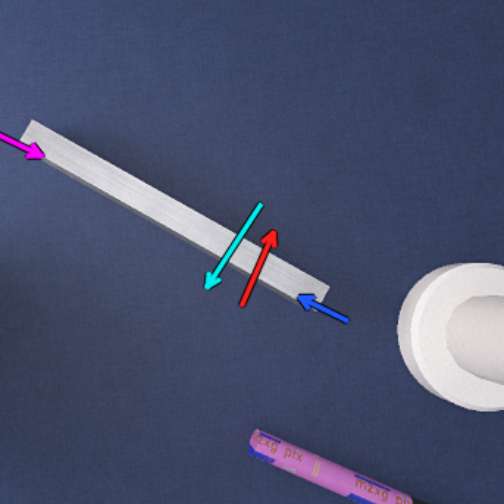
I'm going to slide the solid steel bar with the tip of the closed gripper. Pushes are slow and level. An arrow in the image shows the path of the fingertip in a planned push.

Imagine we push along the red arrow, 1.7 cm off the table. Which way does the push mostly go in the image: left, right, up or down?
up

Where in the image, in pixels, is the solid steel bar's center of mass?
(170, 216)

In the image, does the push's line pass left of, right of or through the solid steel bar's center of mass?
Right of it

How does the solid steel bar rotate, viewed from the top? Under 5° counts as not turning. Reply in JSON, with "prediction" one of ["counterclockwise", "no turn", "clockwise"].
{"prediction": "counterclockwise"}
